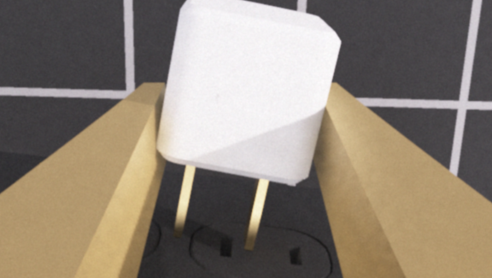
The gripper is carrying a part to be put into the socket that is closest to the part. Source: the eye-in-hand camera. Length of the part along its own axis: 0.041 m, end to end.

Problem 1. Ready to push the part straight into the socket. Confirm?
No. Swing the part's rear end 4° left and 4° to the near side, pivoting on its tip. Shift the part 8.9 mm right and 1.6 mm to the far side. Then slide it straight in.

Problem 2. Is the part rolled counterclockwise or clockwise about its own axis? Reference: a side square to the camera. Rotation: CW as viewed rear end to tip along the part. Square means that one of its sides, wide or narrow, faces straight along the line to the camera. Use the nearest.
counterclockwise
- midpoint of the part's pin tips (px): (213,237)
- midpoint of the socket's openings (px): (260,251)
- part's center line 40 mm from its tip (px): (258,17)
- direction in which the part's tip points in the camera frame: [-0.20, 0.94, 0.26]
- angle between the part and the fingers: 93°
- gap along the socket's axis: 2.3 mm
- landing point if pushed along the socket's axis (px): (211,248)
